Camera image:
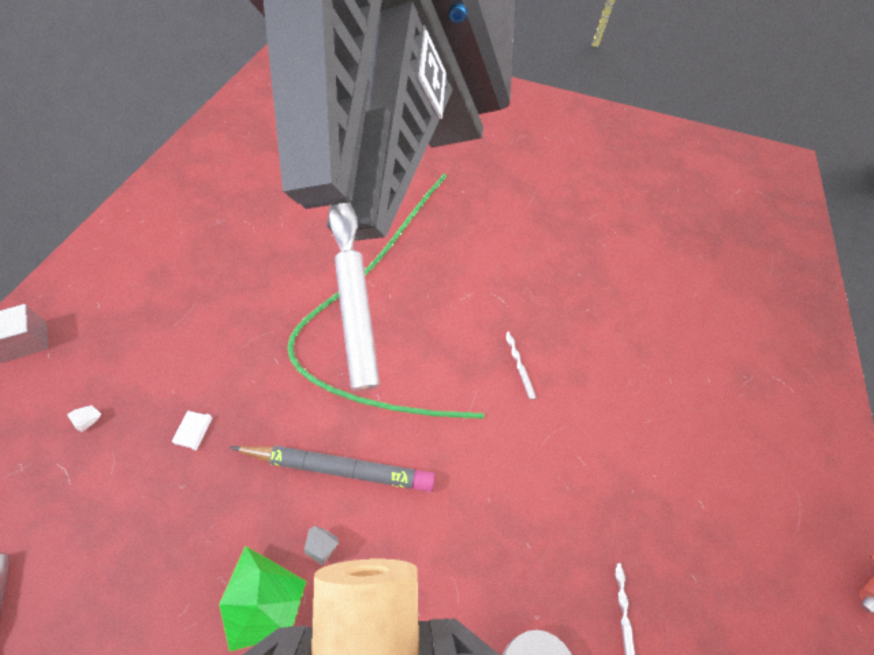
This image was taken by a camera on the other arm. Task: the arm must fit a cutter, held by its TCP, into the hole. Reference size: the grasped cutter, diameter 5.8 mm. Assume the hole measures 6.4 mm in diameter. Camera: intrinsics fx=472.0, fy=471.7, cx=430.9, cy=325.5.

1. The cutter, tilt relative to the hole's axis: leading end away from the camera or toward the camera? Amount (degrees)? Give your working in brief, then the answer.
If it were straight, the cutter would be seen about 97° from end-on
It's seen about 95° from end-on
Its tail end leans 97 - 95 = 2° toward the camera, so its leading end points away from the camera
Answer: away, 2°
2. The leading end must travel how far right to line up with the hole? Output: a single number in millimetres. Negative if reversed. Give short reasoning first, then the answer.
Leading end at [365, 389], hole at [366, 570]
Gap along the axis ≈ 32.4 mm
Pushed straight in, it lands at [364, 568]
Its miss has a component of 2.5 px left
Scale that way ≈ 5.63 px/mm
Offset = 2.5 / 5.63 = 0.4 mm
Answer: 0.4
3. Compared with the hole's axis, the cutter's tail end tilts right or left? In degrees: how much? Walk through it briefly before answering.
Leading end at [365, 389]
30 mm back along its center line: [347, 248]
If it were straight, that would be at [367, 249]
The difference has a component of 19.9 px left
At about 4.75 px/mm, that's 19.9 / 4.75 = 4.2 mm
Its tail end leans asin(4.2 / 30) = 8° that way, so its leading end points right
Answer: left, 8°
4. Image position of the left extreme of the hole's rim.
[348, 571]
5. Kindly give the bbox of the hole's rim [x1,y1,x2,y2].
[348, 566, 384, 575]
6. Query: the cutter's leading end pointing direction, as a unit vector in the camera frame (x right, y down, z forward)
[0.16, 0.97, -0.20]
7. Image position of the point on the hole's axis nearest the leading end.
[368, 388]
